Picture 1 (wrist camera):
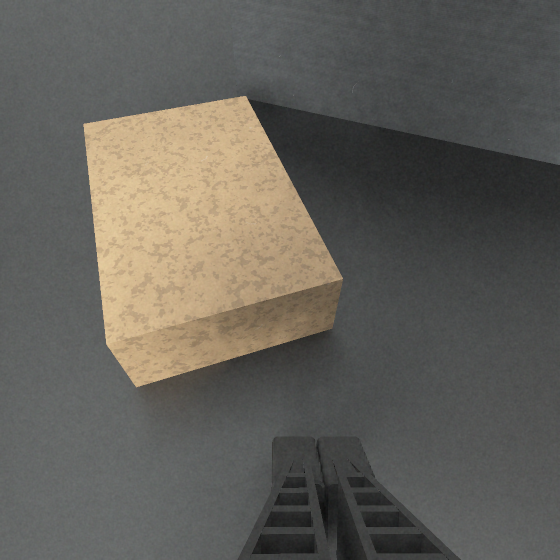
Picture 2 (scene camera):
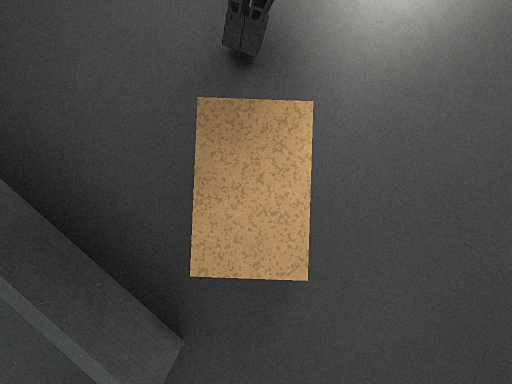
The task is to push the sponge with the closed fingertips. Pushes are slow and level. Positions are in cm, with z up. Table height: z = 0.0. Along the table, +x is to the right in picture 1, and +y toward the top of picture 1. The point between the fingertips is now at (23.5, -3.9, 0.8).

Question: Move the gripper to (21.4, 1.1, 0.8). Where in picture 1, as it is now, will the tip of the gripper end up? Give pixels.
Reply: (244, 297)

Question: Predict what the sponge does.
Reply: It slides along with almost no turn.
